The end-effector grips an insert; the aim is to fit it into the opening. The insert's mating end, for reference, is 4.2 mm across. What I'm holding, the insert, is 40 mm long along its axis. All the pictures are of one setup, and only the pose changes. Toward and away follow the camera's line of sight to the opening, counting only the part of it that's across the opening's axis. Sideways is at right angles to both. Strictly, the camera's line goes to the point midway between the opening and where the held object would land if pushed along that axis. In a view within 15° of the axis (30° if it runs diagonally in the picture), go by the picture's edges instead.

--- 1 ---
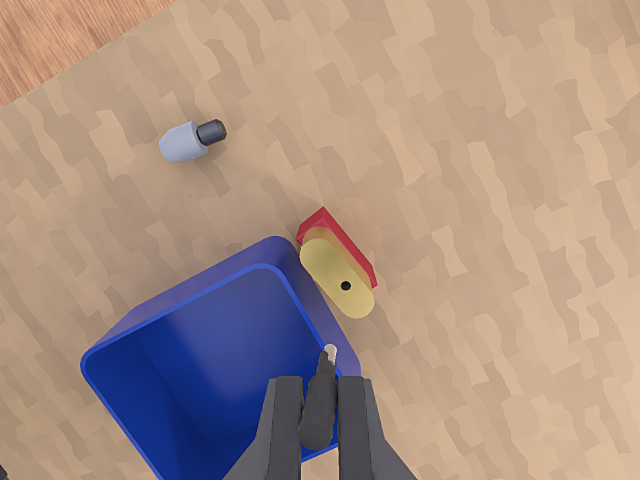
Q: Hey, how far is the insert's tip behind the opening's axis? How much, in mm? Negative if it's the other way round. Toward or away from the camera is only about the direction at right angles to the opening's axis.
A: 0

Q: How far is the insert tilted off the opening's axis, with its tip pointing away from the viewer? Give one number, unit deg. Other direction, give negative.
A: -4

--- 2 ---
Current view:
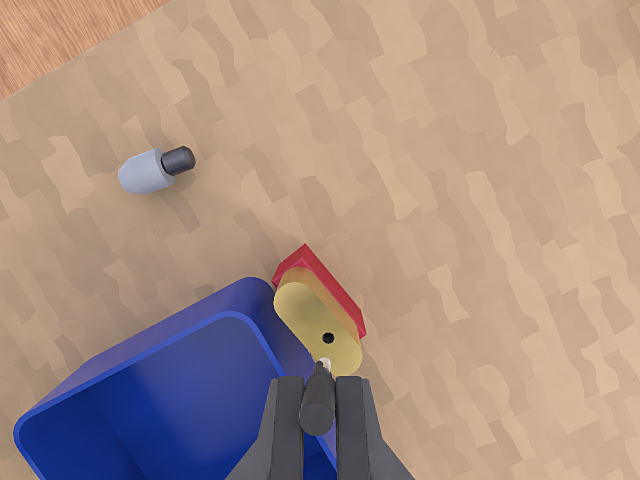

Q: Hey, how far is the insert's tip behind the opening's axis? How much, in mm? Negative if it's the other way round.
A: -1

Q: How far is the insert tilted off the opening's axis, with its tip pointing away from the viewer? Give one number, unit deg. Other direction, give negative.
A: 6

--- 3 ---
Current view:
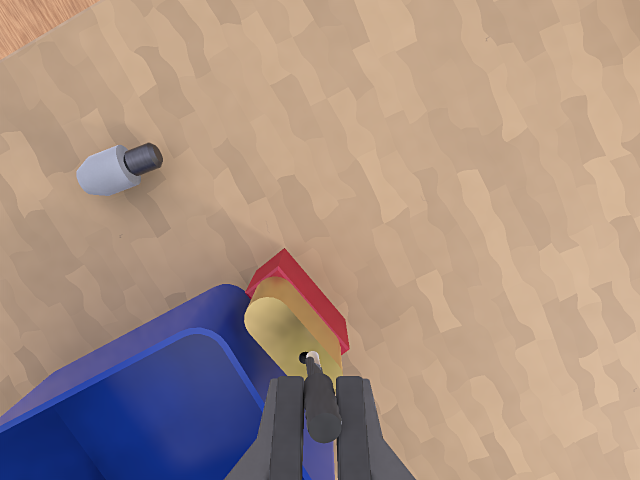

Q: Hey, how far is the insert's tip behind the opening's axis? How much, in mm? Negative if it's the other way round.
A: -4

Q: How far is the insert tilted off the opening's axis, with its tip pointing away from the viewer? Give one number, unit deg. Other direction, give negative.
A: 1

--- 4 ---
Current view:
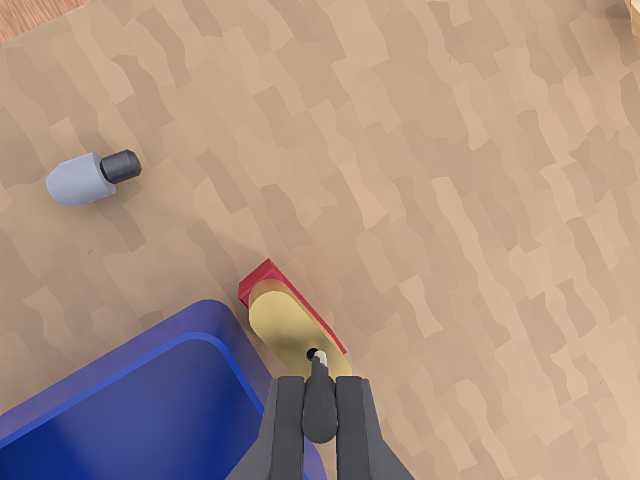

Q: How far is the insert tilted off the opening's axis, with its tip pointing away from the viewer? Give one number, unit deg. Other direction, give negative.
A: -3

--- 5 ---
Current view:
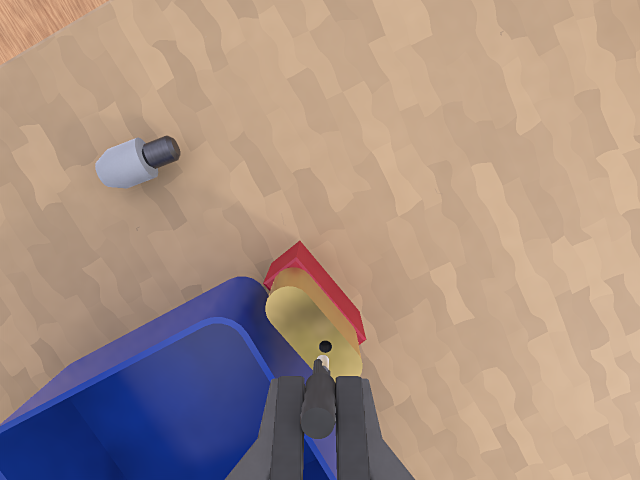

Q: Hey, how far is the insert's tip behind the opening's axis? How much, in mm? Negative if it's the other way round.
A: 0

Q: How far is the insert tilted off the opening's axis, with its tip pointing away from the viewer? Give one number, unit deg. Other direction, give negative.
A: 4

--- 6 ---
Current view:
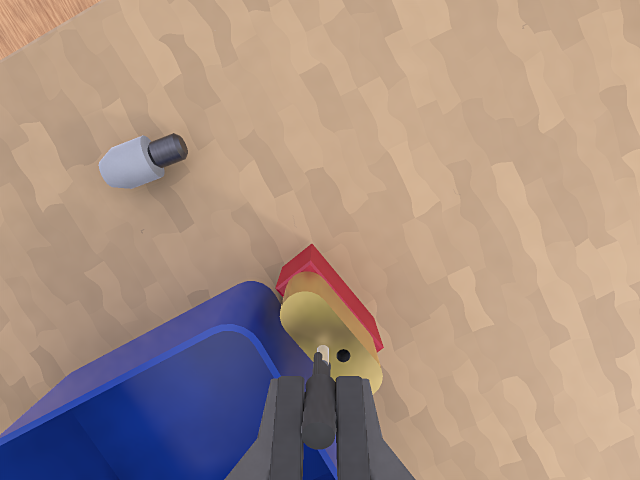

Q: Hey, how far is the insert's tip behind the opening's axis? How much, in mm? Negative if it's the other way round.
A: -3

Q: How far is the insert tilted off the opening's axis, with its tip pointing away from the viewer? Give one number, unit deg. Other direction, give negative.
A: -7

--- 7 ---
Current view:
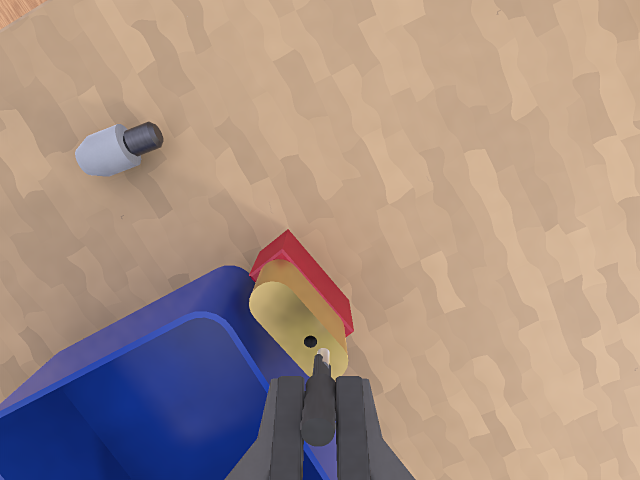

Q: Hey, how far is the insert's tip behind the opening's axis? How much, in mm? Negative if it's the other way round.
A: 0

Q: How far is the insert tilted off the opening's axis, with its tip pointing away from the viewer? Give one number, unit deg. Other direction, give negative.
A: 0

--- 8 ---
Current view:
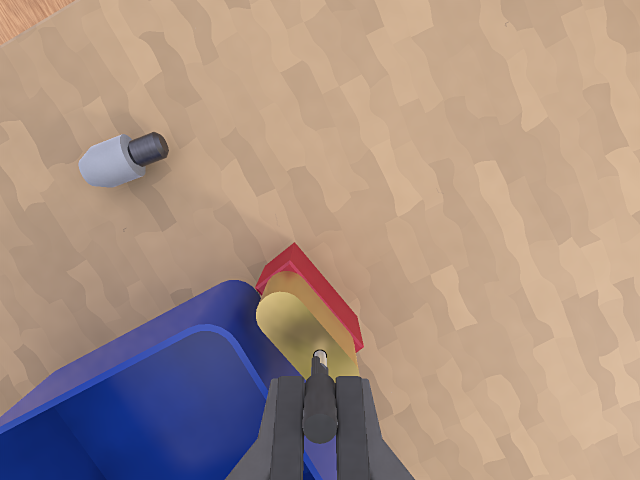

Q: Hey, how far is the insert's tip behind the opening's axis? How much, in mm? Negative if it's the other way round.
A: 0

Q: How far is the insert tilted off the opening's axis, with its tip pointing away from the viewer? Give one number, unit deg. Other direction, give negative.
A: 0
